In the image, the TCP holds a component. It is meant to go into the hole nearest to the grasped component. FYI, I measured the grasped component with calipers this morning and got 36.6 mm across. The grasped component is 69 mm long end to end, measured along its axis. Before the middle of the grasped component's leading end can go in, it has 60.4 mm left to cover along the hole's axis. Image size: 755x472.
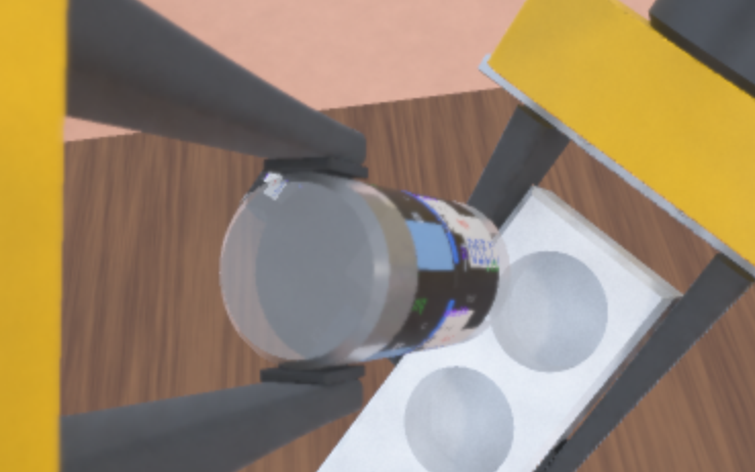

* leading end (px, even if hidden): (444, 273)
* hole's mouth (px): (547, 311)
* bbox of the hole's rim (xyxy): [489, 250, 607, 372]
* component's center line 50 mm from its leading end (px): (346, 271)
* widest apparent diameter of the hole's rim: 122 px
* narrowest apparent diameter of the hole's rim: 117 px
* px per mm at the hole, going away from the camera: 3.1
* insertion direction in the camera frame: [0.38, 0.02, 0.93]
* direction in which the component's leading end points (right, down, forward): [0.40, 0.01, 0.91]
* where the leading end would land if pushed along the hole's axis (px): (515, 274)
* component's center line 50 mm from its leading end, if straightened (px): (353, 271)

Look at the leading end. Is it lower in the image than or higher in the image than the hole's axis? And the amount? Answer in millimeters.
higher, 11.8 mm

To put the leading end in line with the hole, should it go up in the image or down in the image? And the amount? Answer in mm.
down, 11.8 mm

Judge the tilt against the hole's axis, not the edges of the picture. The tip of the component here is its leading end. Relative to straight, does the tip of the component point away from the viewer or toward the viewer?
toward

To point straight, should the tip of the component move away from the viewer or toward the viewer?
away

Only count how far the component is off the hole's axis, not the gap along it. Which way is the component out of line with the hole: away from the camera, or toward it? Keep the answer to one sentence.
It is out of line away from the camera.

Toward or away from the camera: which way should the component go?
Toward the camera
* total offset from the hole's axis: 15.3 mm
